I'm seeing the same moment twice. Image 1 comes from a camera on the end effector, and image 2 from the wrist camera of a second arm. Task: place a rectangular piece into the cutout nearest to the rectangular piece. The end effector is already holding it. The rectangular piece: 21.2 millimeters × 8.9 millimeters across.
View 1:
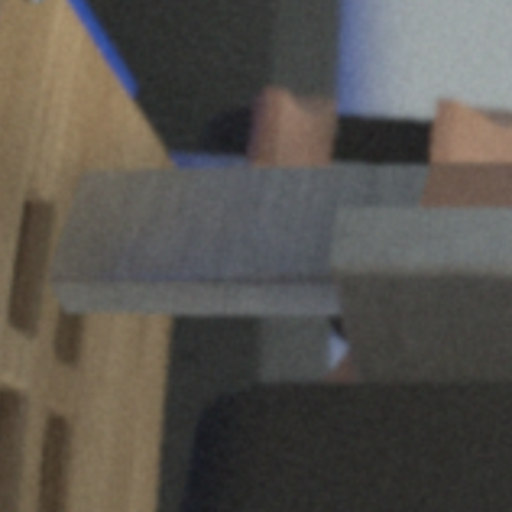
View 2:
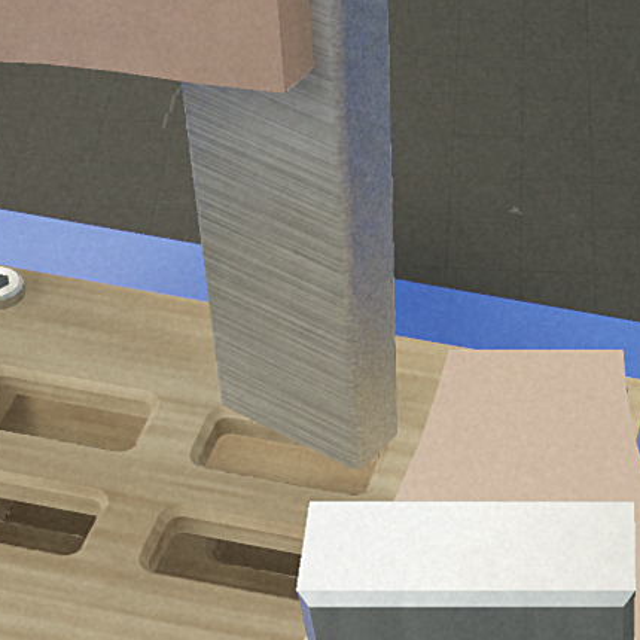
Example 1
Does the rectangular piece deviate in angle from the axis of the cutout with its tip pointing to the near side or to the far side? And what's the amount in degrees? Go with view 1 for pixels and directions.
1° to the far side

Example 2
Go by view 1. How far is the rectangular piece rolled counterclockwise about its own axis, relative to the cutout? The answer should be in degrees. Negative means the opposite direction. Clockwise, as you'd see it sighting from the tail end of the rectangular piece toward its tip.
-20

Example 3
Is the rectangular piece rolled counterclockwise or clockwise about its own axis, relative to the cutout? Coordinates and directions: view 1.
Clockwise

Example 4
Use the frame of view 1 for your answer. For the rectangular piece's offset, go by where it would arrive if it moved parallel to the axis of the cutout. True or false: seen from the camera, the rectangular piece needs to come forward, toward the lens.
True
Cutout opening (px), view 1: [31, 258]
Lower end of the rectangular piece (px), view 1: [75, 239]
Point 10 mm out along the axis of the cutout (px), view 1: [93, 258]
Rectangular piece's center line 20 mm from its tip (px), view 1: [203, 239]
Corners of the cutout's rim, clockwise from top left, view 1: [31, 178], [53, 202], [34, 337], [9, 319]
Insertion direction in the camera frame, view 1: [-1.00, 0.00, 0.00]
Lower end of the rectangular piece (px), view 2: [308, 415]
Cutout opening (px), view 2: [289, 449]
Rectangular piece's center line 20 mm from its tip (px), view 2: [299, 287]
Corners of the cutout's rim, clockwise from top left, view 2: [218, 409], [383, 439], [363, 491], [193, 460]
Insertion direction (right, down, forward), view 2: [-0.07, 0.66, 0.75]
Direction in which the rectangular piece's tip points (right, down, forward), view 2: [-0.07, 0.67, 0.74]
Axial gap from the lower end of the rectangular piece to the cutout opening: 0.007 m
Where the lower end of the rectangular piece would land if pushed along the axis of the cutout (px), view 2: [312, 453]
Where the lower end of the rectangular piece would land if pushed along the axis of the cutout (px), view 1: [34, 239]
